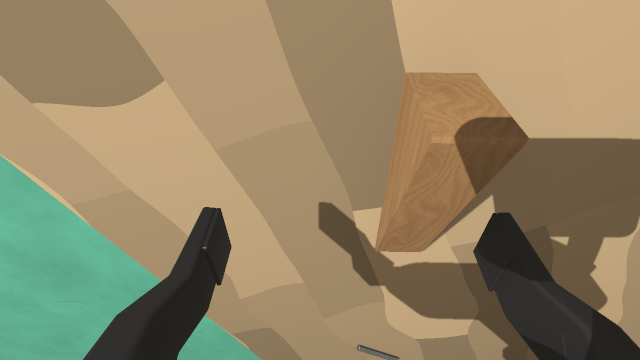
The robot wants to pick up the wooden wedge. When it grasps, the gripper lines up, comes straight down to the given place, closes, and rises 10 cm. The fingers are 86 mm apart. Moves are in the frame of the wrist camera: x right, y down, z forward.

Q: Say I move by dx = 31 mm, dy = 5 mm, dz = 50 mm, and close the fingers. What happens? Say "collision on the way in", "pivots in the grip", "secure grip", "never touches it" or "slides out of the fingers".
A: secure grip

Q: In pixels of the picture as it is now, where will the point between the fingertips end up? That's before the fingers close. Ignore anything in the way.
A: [405, 225]

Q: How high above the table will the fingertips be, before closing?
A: 8 mm

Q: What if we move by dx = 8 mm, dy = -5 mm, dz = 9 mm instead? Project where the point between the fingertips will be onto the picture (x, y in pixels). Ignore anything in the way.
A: [372, 213]

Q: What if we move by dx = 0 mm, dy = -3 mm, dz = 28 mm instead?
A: [346, 212]

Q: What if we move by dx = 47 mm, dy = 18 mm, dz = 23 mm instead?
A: [463, 265]

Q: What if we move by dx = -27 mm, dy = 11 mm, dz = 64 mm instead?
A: [291, 232]

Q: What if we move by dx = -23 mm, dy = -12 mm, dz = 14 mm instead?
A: [288, 193]

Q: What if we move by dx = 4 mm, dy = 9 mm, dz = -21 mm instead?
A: [376, 275]
